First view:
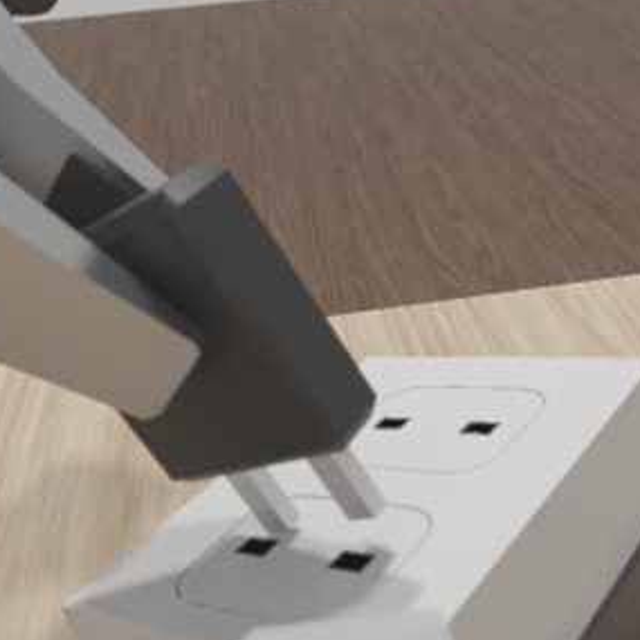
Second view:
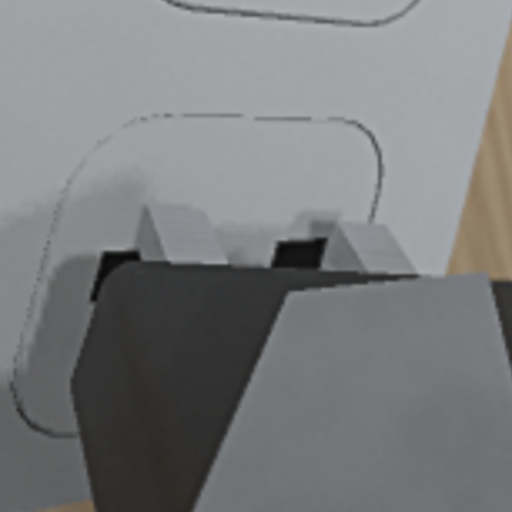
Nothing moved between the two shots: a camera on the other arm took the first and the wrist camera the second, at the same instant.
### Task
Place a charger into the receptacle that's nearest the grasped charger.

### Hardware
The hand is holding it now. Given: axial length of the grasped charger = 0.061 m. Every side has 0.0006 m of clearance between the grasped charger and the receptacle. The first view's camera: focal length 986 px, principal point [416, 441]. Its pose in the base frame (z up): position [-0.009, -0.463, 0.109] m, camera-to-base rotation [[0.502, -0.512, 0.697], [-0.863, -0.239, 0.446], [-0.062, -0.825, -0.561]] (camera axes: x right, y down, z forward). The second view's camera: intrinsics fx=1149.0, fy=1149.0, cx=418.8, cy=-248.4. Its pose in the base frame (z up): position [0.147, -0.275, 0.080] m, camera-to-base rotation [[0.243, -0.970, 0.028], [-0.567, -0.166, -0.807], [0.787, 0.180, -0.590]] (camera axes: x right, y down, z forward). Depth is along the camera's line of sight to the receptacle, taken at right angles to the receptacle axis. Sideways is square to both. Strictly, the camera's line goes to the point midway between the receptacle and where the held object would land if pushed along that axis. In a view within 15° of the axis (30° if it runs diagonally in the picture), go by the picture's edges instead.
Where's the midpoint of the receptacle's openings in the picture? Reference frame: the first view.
[302, 553]
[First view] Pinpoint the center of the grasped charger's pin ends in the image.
[325, 520]
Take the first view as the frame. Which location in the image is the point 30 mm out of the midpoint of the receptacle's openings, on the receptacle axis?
[244, 402]
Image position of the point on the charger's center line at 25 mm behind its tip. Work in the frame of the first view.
[244, 407]
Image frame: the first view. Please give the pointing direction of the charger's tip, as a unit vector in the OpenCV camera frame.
[0.50, 0.77, 0.38]
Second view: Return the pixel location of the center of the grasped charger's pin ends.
[265, 229]
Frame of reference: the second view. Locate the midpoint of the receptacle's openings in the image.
[217, 267]
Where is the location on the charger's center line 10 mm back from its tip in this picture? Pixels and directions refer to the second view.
[294, 286]
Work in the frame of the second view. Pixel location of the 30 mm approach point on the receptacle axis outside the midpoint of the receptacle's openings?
[383, 424]
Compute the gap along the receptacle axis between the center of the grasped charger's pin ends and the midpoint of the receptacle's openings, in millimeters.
3.5
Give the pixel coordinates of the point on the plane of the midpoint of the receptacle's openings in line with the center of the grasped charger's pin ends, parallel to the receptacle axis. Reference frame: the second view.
[248, 215]
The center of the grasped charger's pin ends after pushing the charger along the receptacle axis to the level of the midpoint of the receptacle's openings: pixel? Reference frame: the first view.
[331, 536]
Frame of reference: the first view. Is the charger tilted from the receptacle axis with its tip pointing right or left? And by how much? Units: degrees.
14.6° right
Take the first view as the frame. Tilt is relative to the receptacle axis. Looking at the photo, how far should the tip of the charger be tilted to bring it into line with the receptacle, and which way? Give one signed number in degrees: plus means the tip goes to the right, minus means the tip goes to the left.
-14.6°
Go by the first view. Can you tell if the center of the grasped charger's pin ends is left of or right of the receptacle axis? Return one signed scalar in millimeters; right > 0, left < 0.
+5.8
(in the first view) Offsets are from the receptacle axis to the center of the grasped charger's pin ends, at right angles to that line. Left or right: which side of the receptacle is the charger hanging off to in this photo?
right
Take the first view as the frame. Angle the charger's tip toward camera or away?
away
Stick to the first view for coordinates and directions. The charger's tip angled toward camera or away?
toward
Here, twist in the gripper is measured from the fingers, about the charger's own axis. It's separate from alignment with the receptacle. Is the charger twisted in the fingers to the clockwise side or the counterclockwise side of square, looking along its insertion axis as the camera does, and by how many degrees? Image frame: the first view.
the clockwise side, 27.7 degrees
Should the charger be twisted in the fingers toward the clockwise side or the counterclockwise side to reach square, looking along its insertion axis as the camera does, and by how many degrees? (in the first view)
the counterclockwise side, 27.7 degrees
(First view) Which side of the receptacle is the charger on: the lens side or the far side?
the far side
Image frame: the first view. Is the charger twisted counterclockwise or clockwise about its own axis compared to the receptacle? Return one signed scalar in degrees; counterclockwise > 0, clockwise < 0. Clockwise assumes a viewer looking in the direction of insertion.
+0.7
